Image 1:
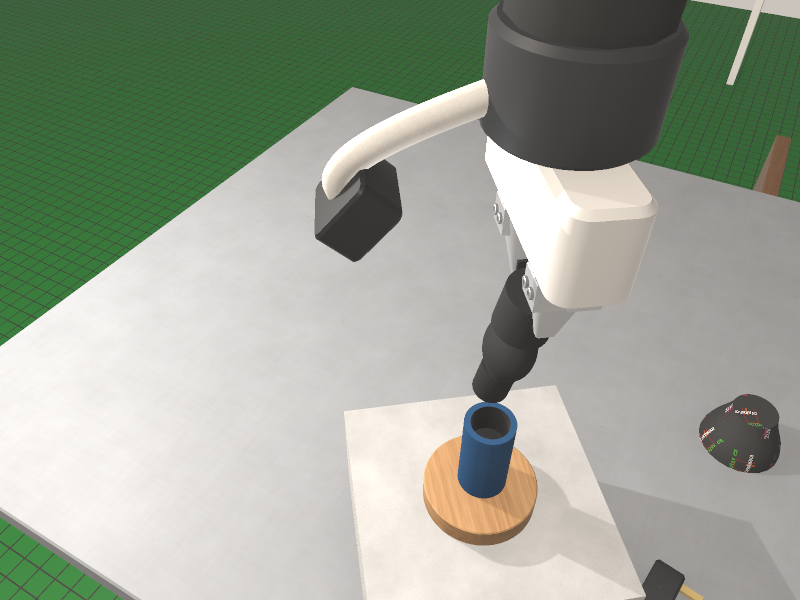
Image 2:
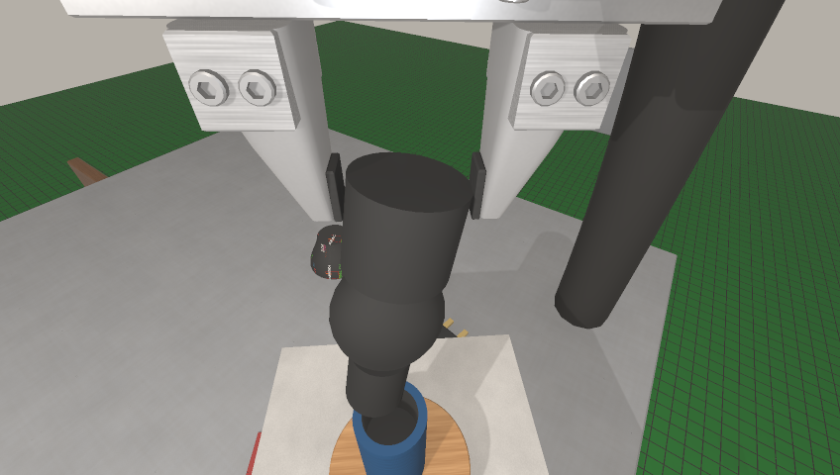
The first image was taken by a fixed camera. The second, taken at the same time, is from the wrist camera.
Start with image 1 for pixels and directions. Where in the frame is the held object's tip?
[489, 387]

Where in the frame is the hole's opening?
[490, 422]

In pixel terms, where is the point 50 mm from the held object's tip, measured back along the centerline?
[511, 342]

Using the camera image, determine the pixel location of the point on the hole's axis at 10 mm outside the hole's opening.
[492, 413]

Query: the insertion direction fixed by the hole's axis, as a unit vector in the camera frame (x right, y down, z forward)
[-0.01, 0.73, 0.68]

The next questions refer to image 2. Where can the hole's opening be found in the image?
[390, 414]

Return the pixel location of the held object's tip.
[374, 390]

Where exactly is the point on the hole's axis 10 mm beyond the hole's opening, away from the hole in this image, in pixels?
[389, 405]

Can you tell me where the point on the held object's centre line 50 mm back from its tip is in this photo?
[389, 304]

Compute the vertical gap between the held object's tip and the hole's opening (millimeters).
30.0 mm

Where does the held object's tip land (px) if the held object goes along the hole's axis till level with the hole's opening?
[379, 420]

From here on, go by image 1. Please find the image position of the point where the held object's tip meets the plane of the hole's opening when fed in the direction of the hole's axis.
[485, 417]

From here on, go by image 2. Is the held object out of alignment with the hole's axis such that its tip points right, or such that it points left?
Left

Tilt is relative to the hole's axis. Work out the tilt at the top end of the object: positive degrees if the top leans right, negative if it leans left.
+10.5°

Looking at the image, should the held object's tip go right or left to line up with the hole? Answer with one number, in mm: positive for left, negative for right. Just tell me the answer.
-5.3

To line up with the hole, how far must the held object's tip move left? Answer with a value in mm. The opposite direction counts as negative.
-5.3

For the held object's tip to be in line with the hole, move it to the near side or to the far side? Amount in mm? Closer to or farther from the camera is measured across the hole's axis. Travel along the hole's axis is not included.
Far side, 1.7 mm

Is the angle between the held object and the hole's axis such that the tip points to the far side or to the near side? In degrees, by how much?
Near side, 5.4 degrees

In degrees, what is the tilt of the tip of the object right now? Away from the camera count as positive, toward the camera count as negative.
-5.4°

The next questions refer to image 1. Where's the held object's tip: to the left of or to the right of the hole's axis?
Left

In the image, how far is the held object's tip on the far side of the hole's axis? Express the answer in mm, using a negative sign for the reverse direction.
3.7

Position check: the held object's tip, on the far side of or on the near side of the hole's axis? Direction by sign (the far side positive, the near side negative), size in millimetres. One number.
3.7
